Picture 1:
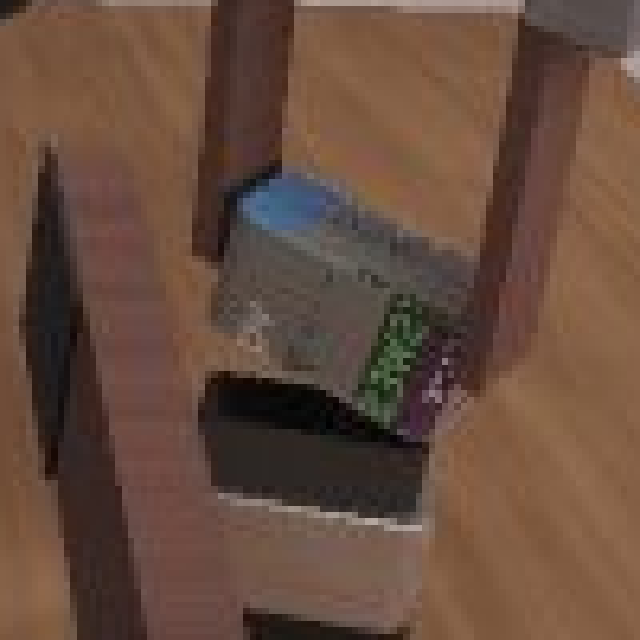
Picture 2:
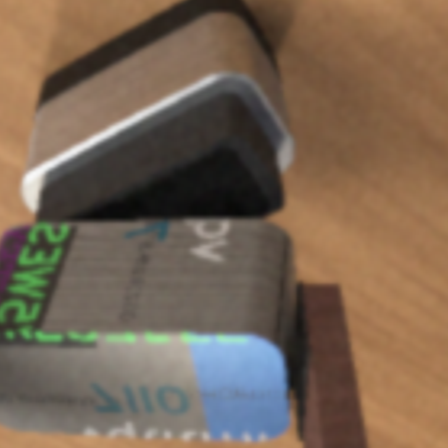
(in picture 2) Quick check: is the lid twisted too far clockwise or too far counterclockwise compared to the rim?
clockwise
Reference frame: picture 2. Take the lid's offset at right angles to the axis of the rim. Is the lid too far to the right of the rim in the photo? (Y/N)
N
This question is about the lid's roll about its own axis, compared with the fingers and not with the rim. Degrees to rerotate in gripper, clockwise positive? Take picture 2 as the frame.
+7°
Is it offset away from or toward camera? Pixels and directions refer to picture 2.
Away
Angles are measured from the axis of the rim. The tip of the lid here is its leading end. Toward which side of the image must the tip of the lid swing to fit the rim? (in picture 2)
Left
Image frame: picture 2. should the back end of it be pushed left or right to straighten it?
right
